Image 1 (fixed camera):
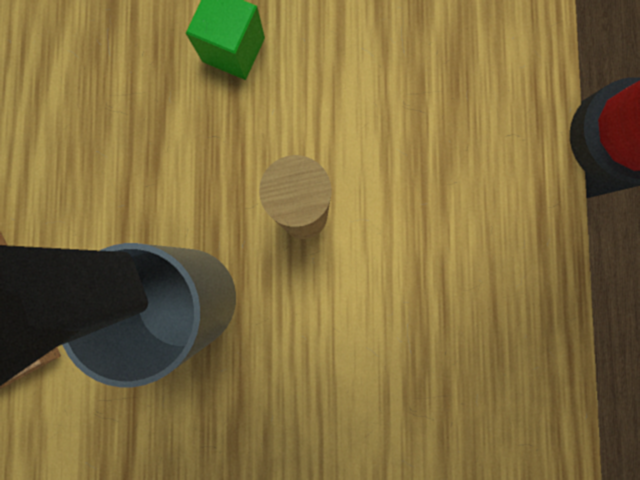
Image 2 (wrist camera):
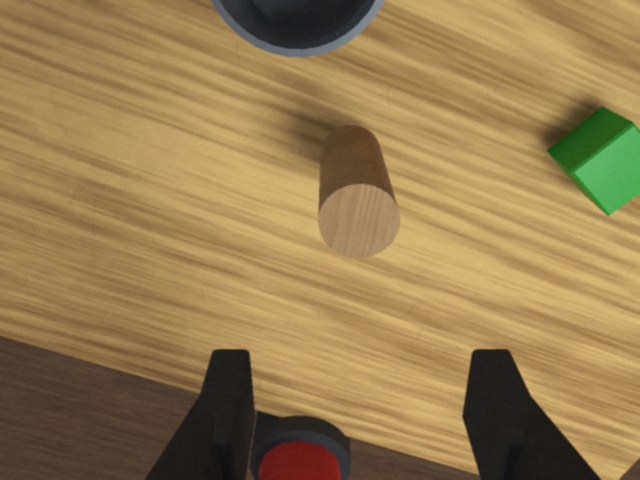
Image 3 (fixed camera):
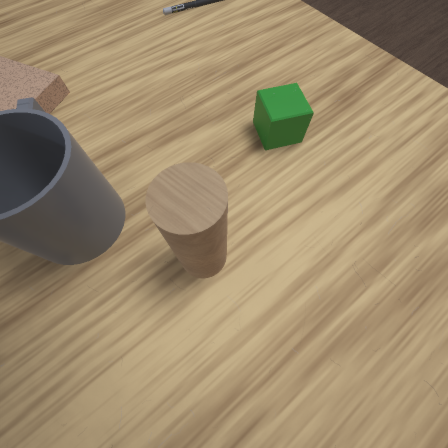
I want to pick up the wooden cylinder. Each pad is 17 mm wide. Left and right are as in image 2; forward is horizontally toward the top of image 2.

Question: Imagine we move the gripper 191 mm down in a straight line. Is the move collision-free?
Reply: Yes.
